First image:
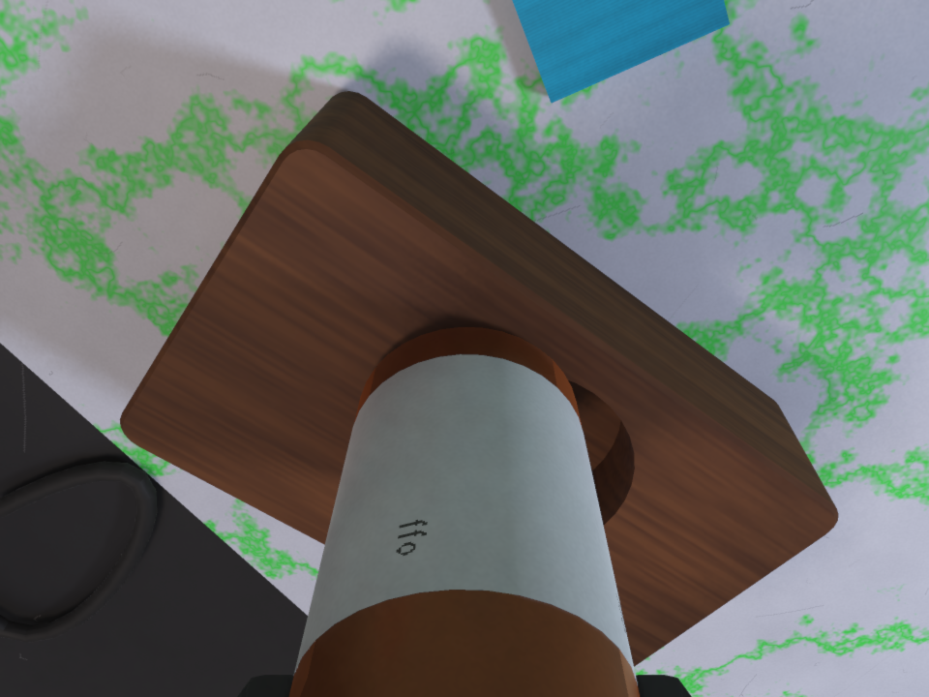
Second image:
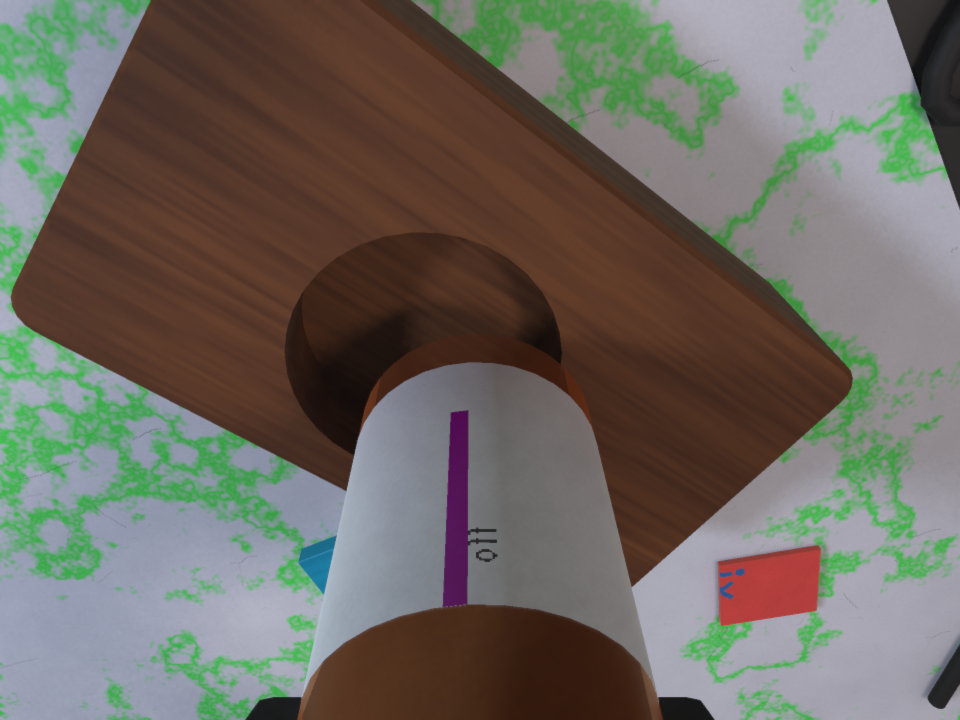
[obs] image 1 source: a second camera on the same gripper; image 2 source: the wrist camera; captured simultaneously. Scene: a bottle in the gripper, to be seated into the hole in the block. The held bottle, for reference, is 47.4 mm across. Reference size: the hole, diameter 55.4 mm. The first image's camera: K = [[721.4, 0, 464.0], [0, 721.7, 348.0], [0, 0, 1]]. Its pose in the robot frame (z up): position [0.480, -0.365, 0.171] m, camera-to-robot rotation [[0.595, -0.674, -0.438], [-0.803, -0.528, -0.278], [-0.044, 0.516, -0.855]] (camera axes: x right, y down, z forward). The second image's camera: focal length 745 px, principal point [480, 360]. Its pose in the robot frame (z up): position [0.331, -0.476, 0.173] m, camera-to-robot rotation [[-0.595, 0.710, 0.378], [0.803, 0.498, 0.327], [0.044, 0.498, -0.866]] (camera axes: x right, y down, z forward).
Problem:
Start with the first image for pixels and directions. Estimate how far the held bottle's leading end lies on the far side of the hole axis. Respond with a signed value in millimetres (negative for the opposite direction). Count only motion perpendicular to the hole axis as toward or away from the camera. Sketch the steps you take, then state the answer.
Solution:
The first image: leading end at [467, 417], hole at [512, 471]
The second image: leading end at [476, 428], hole at [424, 363]
Let g be the gap along the axis, d the offset away from the first image's camera, and s the offset to the right in the first image
s ≈ -10.3 mm
In the first image it looks -11.6 mm out along the axis: 0.65 g + 0.76 d + 0.04 s = -11.6
In the second image it looks 13.3 mm out along the axis: 0.5 g - 0.86 d + 0.06 s = 13.3
Solving: g = 1.0 mm, d = -15.6 mm
Final answer: -15.6

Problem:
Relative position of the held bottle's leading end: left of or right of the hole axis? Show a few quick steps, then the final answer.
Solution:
Leading end at [467, 417], hole at [512, 471]
Gap along the axis ≈ 0.9 mm
Pushed straight in, it lands at [468, 415]
Its miss has a component of 45.8 px left
Scale that way ≈ 4.45 px/mm
Offset = 45.8 / 4.45 = 10.3 mm
Final answer: left

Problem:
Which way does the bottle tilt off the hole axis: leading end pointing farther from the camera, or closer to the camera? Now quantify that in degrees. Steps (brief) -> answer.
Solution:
If it were straight, the bottle would be seen about 37° from end-on
It's seen about 36° from end-on
Its tail end leans 37 - 36 = 1° closer to the camera, so its leading end points farther from the camera
Final answer: farther, 1°

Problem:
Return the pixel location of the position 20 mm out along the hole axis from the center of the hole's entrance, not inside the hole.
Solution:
[514, 535]

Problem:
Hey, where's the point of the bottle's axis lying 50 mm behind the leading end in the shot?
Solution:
[465, 603]

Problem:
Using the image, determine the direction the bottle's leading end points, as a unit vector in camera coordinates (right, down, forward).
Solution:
[0.01, -0.51, 0.86]

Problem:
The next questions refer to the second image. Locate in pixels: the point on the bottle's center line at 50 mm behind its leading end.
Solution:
[478, 619]

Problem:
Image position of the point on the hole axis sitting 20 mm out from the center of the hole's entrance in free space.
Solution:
[422, 419]

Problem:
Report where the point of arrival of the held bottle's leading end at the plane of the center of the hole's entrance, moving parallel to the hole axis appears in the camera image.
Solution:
[476, 425]

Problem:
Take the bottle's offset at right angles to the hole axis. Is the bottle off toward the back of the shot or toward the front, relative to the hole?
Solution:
Toward the back

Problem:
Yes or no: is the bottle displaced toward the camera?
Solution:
No
